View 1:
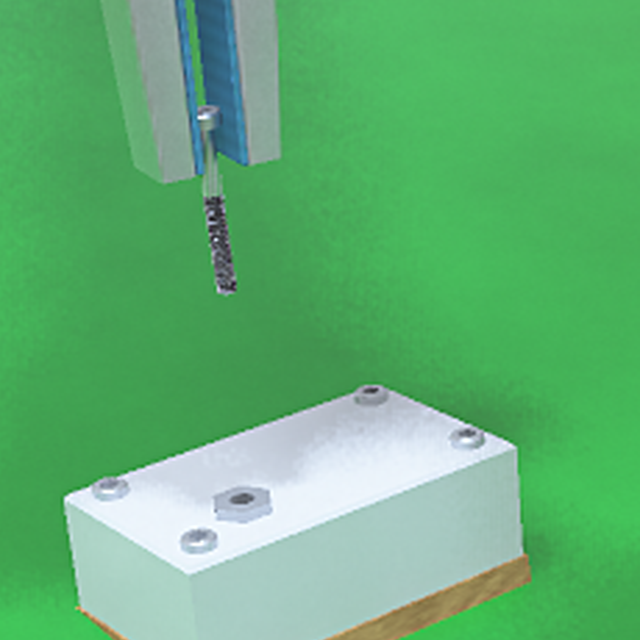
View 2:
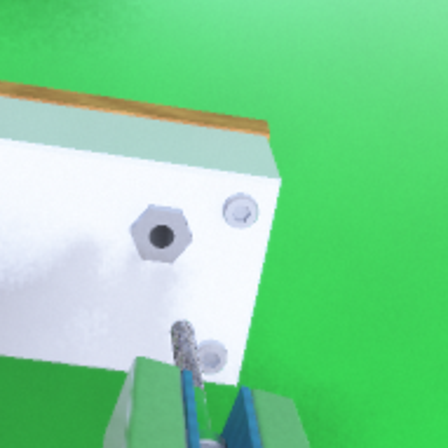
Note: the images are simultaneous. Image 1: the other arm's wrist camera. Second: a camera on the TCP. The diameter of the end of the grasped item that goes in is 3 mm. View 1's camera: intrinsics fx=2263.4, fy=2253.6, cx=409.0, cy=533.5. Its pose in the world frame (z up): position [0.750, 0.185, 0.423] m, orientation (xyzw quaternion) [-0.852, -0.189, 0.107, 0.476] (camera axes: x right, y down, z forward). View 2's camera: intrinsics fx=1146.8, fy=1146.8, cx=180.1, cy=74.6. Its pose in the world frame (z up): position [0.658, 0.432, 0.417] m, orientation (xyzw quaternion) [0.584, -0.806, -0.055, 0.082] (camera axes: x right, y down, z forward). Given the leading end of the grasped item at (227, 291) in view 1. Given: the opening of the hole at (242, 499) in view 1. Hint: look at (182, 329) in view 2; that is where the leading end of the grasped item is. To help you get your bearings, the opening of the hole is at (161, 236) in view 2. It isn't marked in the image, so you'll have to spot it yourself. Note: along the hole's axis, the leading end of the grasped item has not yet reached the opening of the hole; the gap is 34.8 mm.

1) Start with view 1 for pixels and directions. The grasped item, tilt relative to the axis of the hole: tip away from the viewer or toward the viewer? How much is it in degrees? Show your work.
If it were straight, the grasped item would be seen about 70° from end-on
It's seen about 70° from end-on
Its back end leans 70 - 70 = 0°
=> 0°
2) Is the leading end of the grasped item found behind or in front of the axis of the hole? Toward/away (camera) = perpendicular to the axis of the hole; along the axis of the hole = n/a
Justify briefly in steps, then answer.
View 1: tip at (227, 291), hole at (242, 499)
View 2: tip at (182, 329), hole at (161, 236)
Let g be the gap along the axis, d the offset away from view 1's camera, and s the offset to the right in view 1
s ≈ 1.4 mm
In view 1 it looks 30.0 mm out along the axis: 0.91 g + 0.42 d = 30.0
In view 2 it looks 1.7 mm across the axis (right is positive): -0.7 d - 0.71 s = 1.7
Solving: g = 34.7 mm, d = -3.8 mm
=> in front
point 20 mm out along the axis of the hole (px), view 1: (227, 377)
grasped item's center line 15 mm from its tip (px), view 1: (212, 192)
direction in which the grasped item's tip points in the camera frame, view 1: [0.10, 0.89, 0.45]
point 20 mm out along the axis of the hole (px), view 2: (166, 299)
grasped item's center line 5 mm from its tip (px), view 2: (185, 351)
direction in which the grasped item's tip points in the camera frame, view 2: [-0.08, -0.31, 0.95]
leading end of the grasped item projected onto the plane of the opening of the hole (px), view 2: (170, 214)
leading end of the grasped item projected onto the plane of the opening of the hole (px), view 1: (252, 508)
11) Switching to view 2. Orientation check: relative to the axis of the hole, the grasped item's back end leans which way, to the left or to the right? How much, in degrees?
2° right
